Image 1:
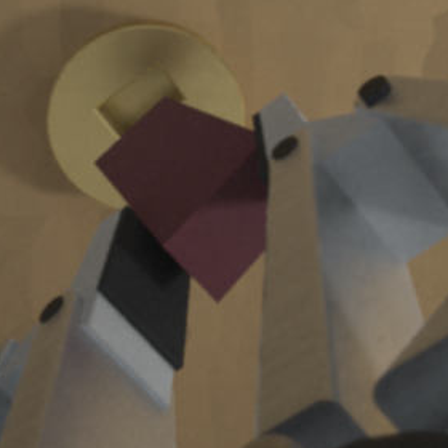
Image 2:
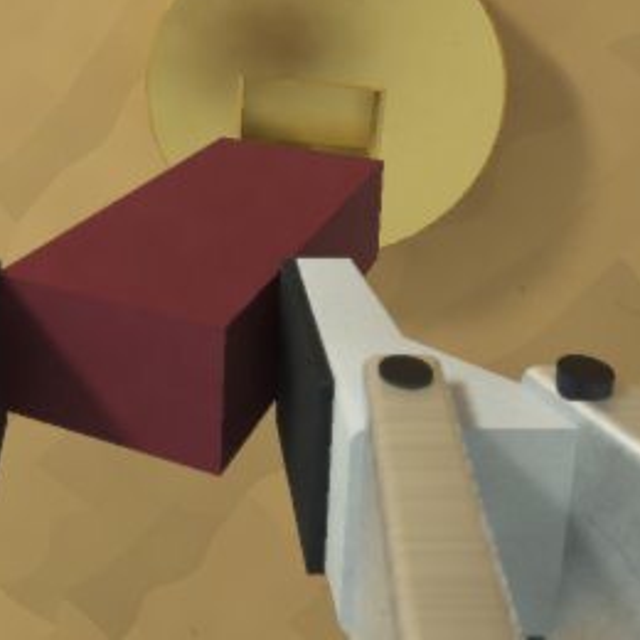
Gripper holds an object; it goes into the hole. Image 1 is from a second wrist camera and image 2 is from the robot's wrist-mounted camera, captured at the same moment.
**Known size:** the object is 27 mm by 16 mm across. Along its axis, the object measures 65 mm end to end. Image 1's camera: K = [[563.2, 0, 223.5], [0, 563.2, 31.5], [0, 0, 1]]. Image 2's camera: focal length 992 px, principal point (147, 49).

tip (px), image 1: (147, 148)
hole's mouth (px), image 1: (140, 104)
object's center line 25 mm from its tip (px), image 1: (174, 168)
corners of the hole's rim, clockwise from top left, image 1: (95, 109), (157, 65), (184, 100), (123, 143)
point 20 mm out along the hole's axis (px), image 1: (139, 123)
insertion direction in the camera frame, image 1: [-0.13, -0.18, 0.98]
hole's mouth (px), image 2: (308, 125)
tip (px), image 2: (297, 195)
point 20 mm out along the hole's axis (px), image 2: (309, 157)
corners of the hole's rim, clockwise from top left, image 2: (243, 80), (381, 92), (372, 170), (237, 157)
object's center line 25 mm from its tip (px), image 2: (241, 246)
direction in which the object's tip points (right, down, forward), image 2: [0.45, -0.15, 0.88]
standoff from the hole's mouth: 42.8 mm
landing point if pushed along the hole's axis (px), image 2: (296, 118)
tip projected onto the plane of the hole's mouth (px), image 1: (148, 103)
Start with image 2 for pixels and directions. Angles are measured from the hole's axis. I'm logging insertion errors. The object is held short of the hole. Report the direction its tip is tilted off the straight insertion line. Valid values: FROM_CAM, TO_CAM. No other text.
FROM_CAM
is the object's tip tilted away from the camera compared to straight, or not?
yes
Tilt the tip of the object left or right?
Left
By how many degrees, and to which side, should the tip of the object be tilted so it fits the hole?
18° to the left
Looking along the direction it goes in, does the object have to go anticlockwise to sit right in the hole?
No
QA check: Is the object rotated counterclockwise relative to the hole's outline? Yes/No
Yes
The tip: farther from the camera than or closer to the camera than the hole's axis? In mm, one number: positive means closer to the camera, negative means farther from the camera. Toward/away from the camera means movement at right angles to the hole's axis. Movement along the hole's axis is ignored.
1.5
